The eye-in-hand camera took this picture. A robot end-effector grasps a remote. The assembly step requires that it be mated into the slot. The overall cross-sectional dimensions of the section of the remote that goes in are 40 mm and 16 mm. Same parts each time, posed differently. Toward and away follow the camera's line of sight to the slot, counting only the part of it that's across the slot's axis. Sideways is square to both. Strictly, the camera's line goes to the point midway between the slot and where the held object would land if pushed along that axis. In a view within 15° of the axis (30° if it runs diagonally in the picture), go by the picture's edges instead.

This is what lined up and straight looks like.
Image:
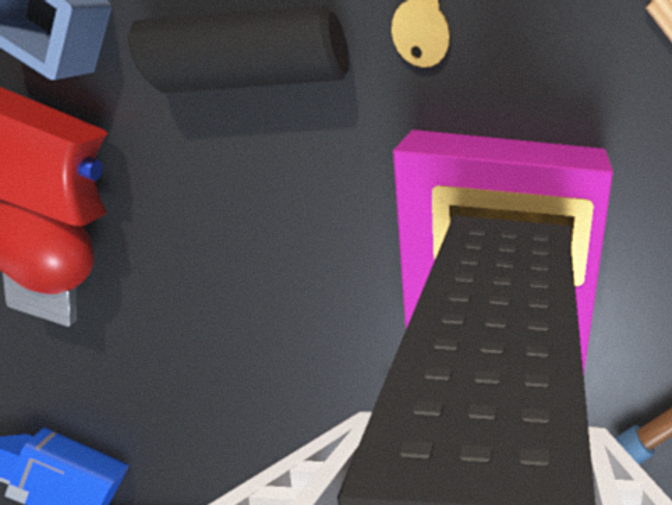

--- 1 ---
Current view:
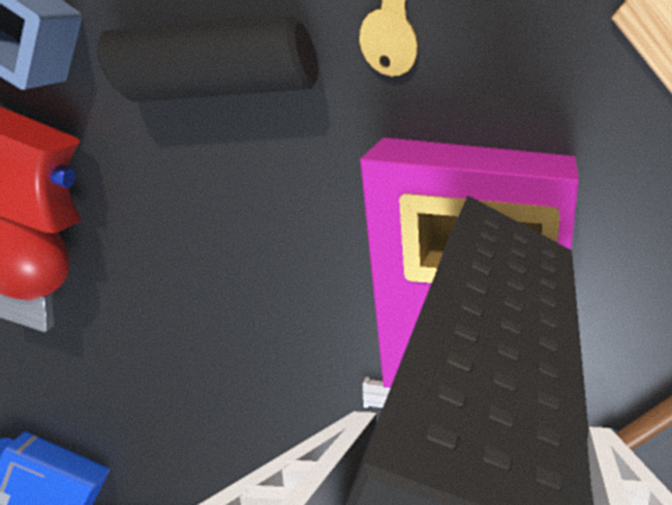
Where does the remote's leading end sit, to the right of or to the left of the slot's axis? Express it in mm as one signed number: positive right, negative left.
11

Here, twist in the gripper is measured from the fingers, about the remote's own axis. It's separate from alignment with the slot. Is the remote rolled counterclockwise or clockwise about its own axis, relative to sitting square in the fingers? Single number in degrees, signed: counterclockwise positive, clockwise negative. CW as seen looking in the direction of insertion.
-23

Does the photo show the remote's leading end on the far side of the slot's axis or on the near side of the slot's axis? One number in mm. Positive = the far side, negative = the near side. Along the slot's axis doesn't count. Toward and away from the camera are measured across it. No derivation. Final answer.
-6

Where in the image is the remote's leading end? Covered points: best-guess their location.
x=511, y=242

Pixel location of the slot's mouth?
x=479, y=245

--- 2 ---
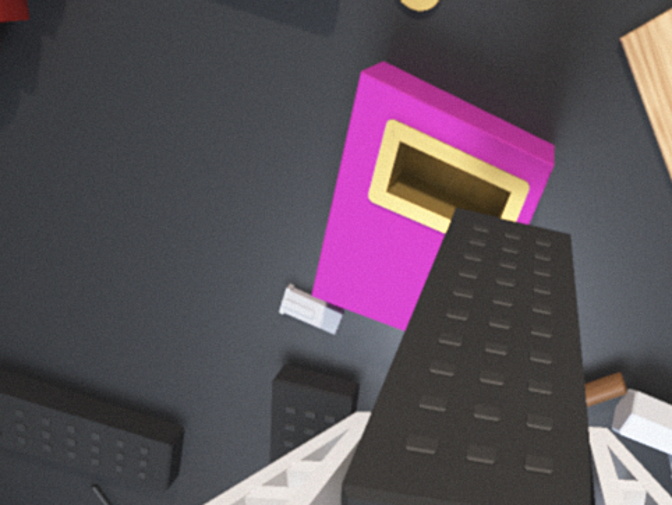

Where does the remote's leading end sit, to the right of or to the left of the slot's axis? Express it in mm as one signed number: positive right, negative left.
26

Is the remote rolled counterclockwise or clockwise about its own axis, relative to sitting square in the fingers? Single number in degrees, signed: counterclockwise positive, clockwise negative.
-8

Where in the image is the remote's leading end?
x=510, y=242

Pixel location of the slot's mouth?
x=448, y=192

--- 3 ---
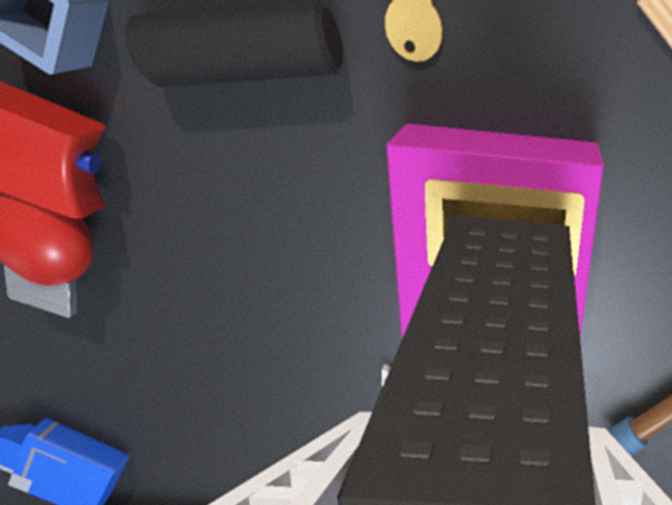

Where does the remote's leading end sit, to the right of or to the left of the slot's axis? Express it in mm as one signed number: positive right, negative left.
3

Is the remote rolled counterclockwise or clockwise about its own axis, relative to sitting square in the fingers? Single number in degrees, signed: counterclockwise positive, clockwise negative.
0

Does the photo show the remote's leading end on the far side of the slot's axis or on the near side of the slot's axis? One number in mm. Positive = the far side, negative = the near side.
0

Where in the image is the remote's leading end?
x=510, y=242

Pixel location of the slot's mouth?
x=503, y=231

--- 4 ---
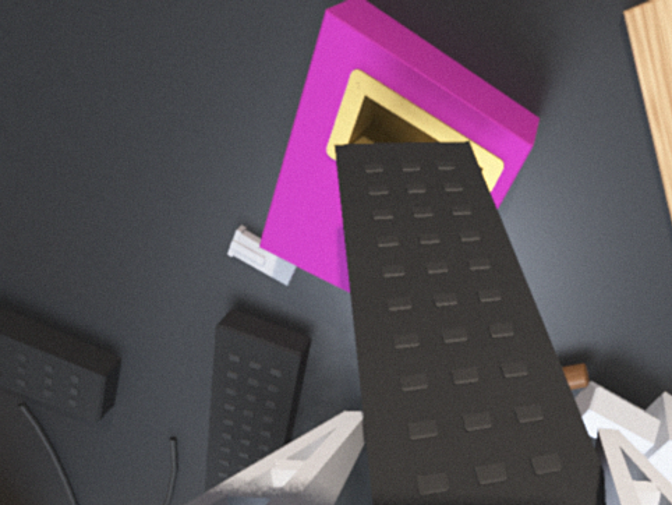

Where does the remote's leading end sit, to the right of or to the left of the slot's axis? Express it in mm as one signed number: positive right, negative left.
3

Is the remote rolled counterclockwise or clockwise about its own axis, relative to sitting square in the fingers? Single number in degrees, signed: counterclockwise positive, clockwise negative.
-1

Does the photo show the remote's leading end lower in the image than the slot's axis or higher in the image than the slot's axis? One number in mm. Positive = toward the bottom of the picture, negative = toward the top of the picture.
-5

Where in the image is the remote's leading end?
x=405, y=166

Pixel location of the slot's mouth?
x=415, y=158

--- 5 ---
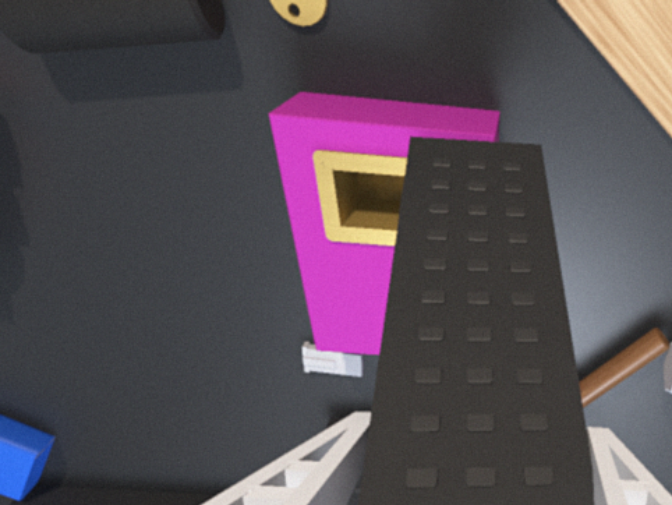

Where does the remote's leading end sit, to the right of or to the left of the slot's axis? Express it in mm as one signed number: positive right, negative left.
18

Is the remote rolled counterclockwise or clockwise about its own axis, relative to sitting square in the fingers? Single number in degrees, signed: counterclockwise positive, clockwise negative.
-1

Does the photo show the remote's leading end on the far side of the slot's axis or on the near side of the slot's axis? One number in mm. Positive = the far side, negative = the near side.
-29

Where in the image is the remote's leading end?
x=476, y=163

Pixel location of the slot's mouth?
x=399, y=204

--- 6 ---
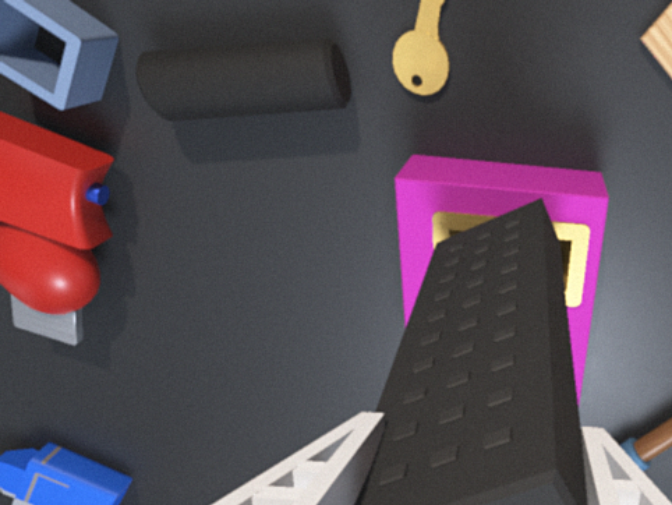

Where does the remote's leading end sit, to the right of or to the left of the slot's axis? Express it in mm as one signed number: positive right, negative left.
-5

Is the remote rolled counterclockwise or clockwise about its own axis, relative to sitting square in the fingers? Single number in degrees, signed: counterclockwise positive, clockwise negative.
27

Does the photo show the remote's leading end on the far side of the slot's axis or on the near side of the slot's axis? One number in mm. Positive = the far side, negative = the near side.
-8

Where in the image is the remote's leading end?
x=498, y=240

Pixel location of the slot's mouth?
x=510, y=261

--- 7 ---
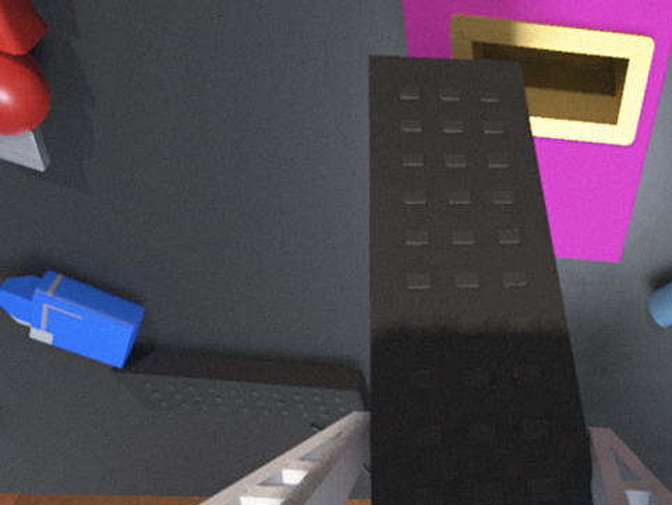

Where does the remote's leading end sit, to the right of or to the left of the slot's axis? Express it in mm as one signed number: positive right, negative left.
-29

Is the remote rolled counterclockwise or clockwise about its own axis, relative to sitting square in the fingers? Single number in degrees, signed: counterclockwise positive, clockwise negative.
-3

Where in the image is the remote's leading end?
x=446, y=83

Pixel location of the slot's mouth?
x=549, y=85
